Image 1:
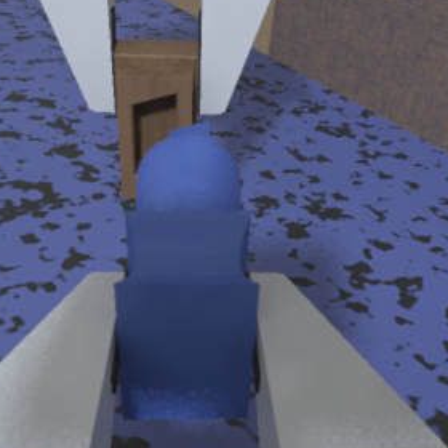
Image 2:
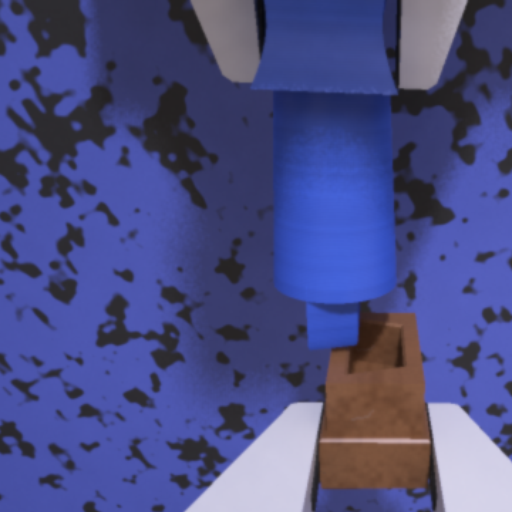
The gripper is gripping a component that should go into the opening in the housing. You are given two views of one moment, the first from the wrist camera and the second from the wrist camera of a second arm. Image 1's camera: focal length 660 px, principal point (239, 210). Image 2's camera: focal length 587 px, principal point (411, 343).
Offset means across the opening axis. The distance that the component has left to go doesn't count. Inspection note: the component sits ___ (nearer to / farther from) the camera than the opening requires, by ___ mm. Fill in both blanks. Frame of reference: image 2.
Farther from, 4.9 mm

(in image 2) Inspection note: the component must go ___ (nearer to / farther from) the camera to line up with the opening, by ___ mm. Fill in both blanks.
Nearer to, 4.9 mm

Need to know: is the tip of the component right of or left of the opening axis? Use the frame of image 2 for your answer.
left

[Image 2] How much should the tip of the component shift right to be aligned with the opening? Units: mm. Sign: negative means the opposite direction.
8.5

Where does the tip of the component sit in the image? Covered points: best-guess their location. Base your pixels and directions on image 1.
(189, 161)

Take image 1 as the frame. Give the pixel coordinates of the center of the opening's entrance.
(155, 142)

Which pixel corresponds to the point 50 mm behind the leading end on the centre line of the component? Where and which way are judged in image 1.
(187, 286)

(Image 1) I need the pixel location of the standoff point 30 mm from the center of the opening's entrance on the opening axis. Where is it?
(148, 206)

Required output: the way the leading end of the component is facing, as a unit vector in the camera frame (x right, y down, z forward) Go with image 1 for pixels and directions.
[-0.06, -0.56, 0.83]

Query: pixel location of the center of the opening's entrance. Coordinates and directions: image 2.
(376, 343)

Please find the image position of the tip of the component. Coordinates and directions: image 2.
(336, 327)

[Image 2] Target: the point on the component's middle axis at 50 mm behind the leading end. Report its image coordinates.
(332, 76)

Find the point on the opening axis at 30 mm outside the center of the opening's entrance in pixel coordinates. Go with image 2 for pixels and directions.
(378, 202)

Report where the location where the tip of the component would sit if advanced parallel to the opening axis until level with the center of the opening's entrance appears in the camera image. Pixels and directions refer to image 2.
(337, 334)

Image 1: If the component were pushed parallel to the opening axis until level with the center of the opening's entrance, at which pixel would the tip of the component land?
(189, 158)
